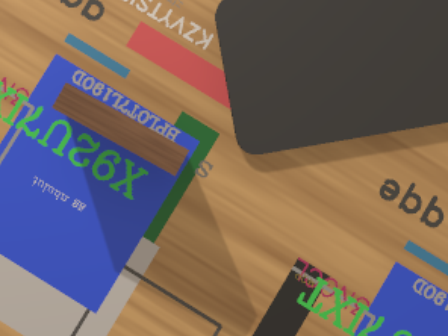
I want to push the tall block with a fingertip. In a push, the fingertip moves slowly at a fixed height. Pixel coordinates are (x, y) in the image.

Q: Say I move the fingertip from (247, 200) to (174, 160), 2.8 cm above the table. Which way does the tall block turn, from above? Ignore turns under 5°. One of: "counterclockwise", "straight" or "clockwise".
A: straight
